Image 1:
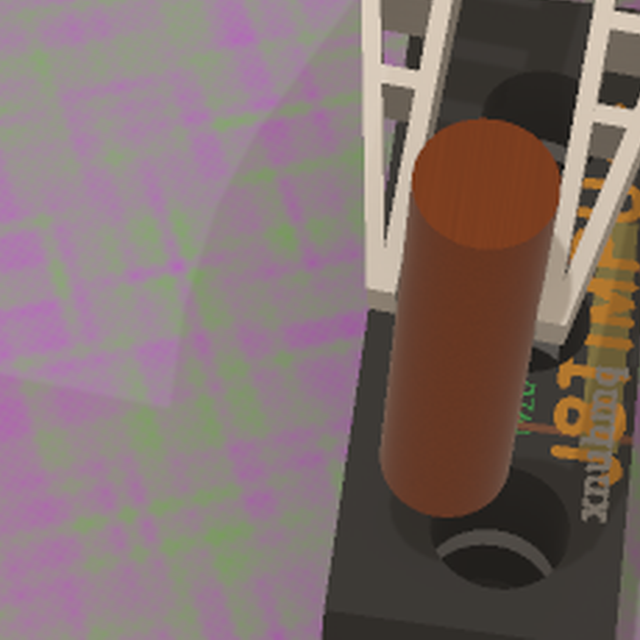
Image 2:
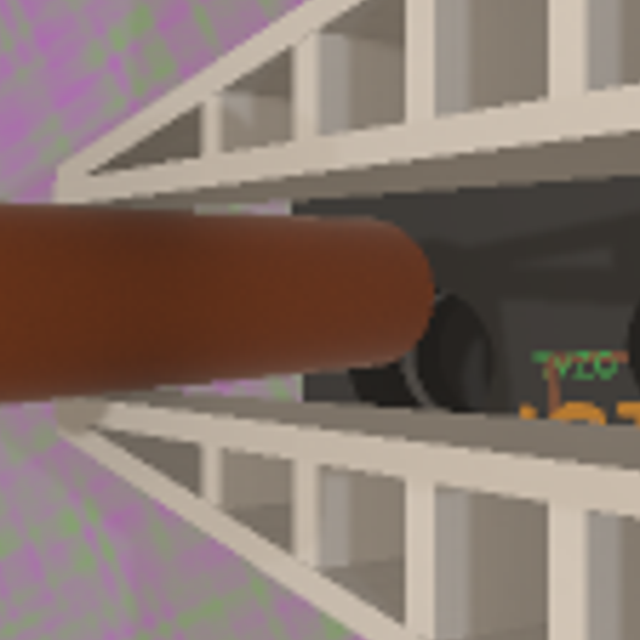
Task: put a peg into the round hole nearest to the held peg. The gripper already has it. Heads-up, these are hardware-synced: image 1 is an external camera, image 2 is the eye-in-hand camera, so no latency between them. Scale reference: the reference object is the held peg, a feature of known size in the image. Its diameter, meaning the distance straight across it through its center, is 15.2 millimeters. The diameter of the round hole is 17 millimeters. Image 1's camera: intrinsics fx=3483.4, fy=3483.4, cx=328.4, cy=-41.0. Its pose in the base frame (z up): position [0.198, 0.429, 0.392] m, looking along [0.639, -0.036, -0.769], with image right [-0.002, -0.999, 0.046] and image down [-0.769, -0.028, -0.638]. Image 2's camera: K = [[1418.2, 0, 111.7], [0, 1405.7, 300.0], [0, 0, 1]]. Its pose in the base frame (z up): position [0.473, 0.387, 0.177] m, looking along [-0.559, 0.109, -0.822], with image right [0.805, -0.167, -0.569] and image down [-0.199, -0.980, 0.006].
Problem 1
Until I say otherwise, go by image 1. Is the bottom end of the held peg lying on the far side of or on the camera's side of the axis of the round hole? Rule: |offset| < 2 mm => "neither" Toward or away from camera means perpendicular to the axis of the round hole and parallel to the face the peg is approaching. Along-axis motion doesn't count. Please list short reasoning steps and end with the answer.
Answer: Image 1: tip at [444, 457], round hole at [499, 526]
Image 2: tip at [366, 293], round hole at [419, 361]
Let g be the gap along the axis, d the offset away from image 1's camera, and s the offset to the right in image 1
s ≈ -7.6 mm
In image 1 it looks 6.8 mm out along the axis: 0.51 g + 0.86 d + 0.02 s = 6.8
In image 2 it looks 4.4 mm out along the axis: 0.39 g - 0.92 d + 0.07 s = 4.4
Solving: g = 13.2 mm, d = 0.2 mm
So: neither
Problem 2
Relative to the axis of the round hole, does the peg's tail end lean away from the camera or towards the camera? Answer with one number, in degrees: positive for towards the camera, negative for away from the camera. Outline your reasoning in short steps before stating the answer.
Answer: If it were straight, the peg would be seen about 32° from end-on
It's seen about 26° from end-on
Its tail end leans 32 - 26 = 6° towards the camera, so its tip points away from the camera
So: 6
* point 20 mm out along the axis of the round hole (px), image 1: [514, 437]
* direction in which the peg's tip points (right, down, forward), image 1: [-0.04, 0.55, 0.84]
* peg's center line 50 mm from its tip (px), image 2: [21, 303]
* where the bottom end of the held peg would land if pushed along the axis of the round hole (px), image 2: [417, 292]
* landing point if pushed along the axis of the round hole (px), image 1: [437, 515]
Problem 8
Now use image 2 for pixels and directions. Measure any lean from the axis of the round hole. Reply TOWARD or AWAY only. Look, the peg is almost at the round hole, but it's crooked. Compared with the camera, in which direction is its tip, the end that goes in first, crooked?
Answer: TOWARD
